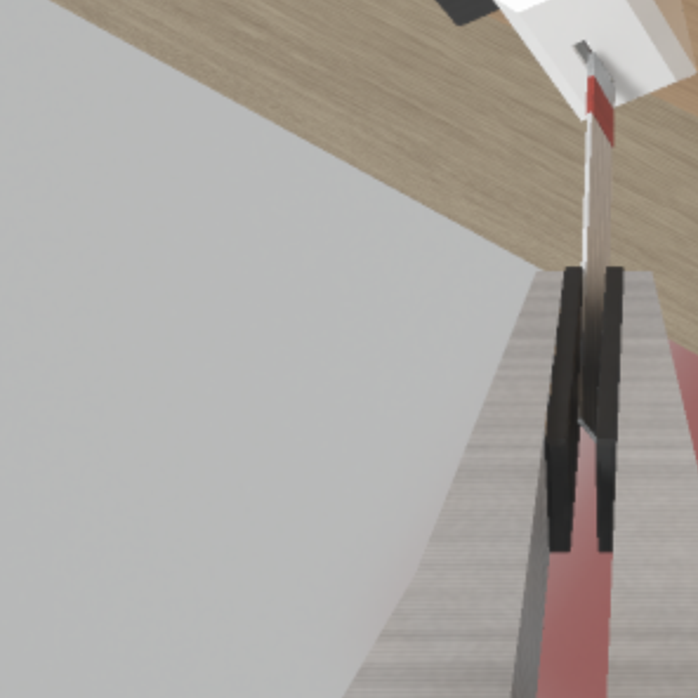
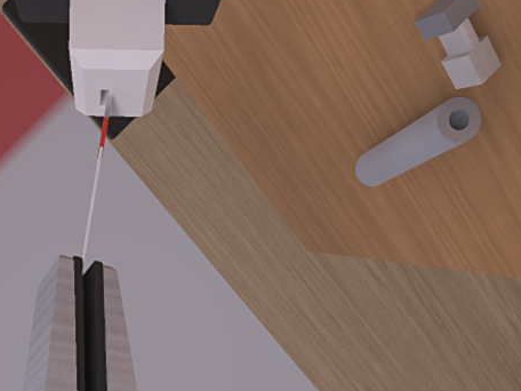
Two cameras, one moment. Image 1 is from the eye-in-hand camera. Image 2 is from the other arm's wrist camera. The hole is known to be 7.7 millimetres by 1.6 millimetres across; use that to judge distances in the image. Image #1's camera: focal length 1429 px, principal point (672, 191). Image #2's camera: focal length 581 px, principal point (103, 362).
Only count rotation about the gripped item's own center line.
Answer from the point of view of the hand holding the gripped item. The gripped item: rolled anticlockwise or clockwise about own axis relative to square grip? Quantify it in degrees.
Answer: Anticlockwise, 19°
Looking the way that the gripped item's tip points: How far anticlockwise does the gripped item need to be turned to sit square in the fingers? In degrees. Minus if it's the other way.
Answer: -19
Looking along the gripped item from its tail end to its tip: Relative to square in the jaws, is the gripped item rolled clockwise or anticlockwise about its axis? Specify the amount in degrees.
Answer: Anticlockwise, 19°
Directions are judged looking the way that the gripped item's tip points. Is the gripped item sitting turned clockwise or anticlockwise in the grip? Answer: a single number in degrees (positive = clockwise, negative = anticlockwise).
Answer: -19
